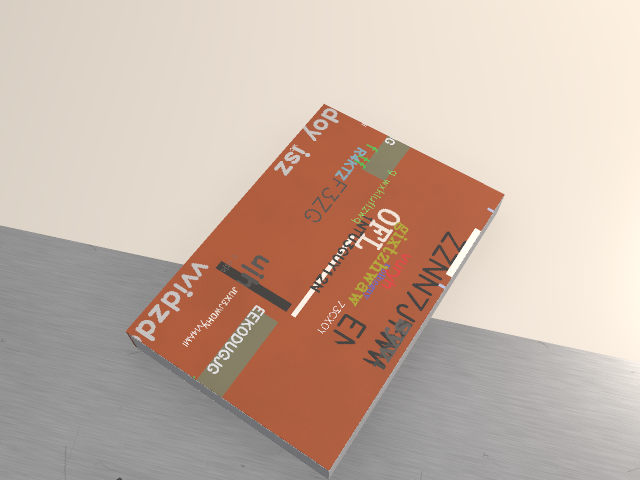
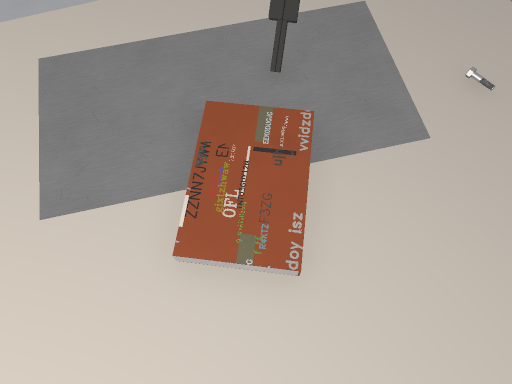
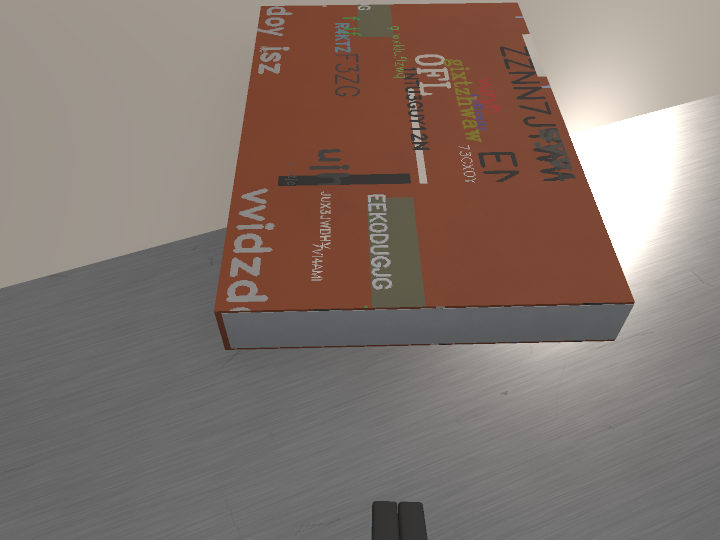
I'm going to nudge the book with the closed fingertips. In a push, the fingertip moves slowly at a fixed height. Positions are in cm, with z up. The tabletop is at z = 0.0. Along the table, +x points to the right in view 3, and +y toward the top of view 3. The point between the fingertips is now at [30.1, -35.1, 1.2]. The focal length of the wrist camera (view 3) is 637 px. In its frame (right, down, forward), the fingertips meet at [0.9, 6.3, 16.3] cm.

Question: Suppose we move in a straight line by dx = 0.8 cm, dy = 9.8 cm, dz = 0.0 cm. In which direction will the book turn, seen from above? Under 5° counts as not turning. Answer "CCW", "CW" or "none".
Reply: none

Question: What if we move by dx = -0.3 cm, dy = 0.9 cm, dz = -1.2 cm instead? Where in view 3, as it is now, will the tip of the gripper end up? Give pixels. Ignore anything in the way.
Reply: [382, 500]

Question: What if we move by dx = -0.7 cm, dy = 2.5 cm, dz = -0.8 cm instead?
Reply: [369, 441]

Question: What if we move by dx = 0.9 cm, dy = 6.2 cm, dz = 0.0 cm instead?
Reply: [419, 322]

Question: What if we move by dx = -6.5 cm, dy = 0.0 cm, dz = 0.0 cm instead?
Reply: [141, 519]

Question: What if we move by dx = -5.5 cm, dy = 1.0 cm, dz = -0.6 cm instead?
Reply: [192, 487]
